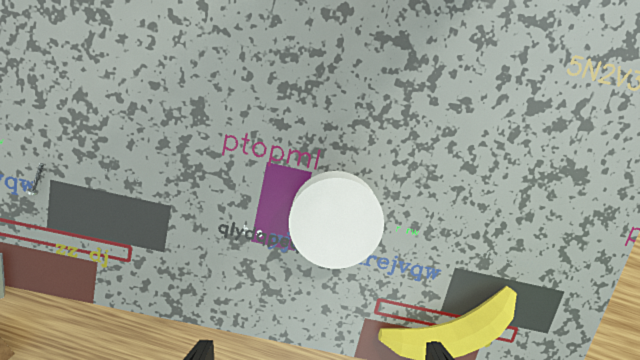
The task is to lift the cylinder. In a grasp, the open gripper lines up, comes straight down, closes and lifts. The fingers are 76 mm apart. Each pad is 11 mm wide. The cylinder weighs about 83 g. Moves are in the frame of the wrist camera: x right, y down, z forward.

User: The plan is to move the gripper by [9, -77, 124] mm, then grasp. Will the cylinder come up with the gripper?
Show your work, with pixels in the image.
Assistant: Open fingertips: [279, 159] and [387, 159]
Their height above the table: 17 mm
Way in: clear.
Between the pads: nothing. They close 6 mm to the side of it.
Answer: No

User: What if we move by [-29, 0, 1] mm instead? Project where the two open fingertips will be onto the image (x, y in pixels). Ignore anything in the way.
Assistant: [135, 351] and [343, 352]
